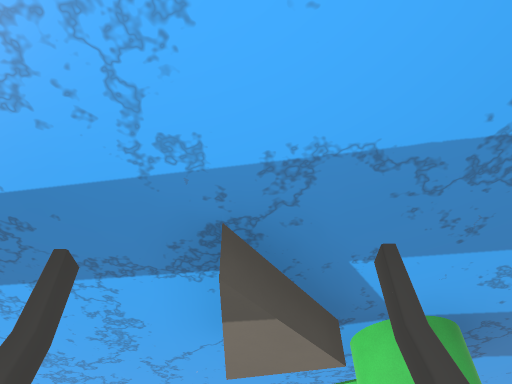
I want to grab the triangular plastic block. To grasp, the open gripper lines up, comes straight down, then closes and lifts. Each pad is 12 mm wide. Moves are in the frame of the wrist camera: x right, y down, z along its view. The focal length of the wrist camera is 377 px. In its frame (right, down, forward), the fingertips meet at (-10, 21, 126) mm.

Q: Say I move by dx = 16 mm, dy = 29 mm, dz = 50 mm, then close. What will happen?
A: It's held firmly, and lifts cleanly.

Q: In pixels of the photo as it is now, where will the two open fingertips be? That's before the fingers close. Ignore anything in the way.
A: (160, 303) and (376, 299)

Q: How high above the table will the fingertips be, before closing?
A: 13 mm
